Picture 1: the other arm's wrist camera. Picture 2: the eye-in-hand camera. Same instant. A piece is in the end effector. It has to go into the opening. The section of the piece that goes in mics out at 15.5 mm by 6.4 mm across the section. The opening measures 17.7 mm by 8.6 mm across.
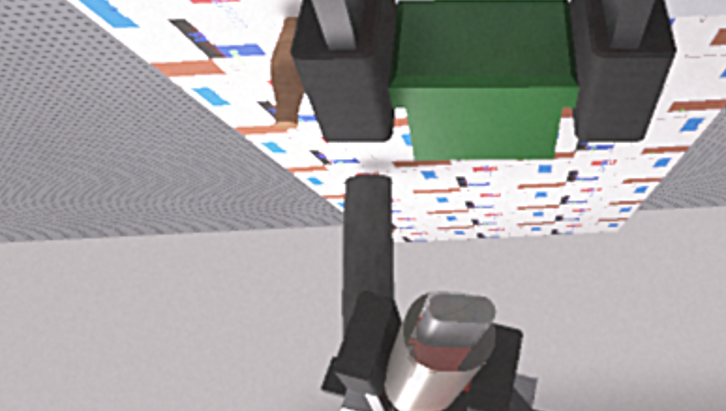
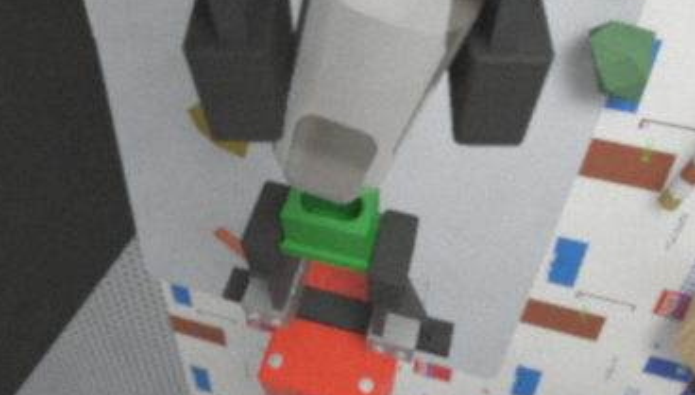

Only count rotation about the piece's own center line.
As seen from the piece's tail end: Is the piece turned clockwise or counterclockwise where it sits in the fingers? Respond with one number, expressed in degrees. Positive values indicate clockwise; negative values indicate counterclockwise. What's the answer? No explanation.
+15

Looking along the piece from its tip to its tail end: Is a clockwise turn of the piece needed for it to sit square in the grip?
yes
